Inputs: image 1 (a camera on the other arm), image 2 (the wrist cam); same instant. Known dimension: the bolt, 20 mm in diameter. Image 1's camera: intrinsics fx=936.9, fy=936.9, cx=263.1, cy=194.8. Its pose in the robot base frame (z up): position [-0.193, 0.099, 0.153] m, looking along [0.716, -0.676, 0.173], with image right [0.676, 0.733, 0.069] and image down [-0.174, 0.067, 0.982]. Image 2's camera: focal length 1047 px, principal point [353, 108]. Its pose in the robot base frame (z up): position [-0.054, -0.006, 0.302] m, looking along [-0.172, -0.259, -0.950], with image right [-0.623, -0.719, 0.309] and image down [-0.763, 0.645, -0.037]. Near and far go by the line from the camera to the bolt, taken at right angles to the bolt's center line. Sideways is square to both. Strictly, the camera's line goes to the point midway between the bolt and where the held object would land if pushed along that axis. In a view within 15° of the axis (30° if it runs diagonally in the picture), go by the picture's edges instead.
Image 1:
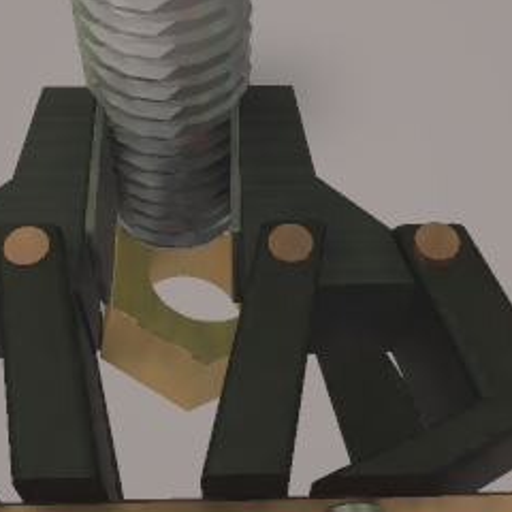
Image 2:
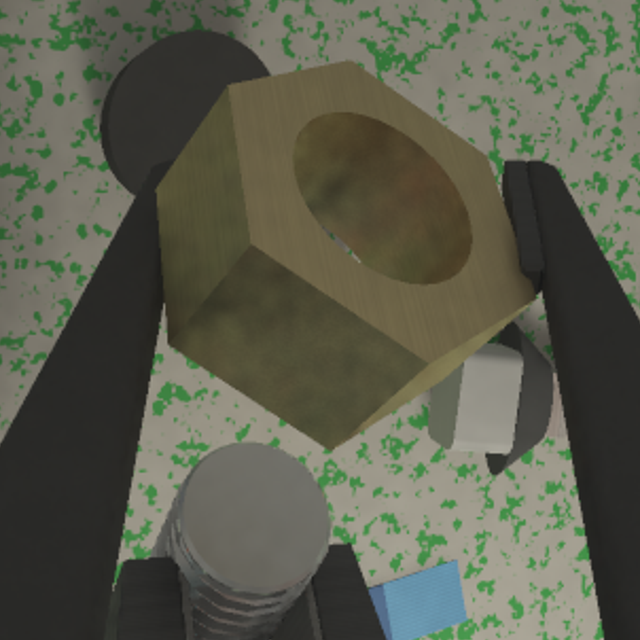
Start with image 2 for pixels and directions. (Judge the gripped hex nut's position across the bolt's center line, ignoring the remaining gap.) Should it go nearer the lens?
Yes
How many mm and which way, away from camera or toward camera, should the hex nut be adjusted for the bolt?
5.6 mm toward the camera.
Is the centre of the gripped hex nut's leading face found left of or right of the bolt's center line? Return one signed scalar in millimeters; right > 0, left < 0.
-7.1
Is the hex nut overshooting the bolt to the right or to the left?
left
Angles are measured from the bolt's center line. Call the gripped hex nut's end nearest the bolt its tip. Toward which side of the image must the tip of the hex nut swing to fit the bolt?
Right
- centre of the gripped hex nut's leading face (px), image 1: [206, 270]
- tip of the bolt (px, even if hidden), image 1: [178, 195]
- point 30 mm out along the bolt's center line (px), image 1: [187, 302]
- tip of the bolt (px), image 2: [256, 511]
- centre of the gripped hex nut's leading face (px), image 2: [299, 288]
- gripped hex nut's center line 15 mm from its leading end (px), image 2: [374, 205]
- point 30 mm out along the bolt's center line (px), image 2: [330, 377]
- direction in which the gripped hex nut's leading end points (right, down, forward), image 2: [-0.52, 0.64, 0.57]
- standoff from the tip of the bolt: 33.8 mm
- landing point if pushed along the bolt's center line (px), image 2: [225, 448]
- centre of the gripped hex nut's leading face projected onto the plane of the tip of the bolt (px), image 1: [200, 148]
